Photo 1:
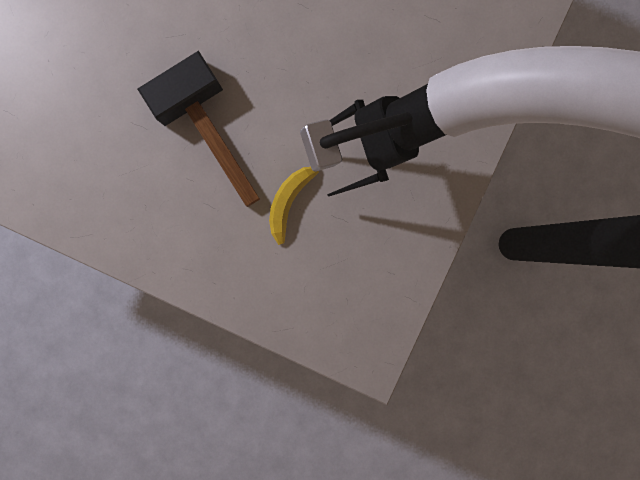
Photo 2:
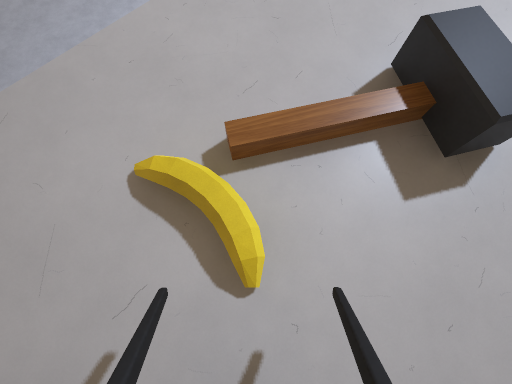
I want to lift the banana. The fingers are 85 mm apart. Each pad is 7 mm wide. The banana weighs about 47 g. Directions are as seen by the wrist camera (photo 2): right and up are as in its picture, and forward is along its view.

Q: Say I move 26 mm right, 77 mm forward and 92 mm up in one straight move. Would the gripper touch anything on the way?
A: Yes

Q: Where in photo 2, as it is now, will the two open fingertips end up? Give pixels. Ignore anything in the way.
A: (232, 140) and (336, 141)

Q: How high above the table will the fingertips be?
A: 4 mm

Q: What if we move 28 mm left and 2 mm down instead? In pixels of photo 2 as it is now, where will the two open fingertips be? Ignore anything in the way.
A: (113, 295) and (279, 295)
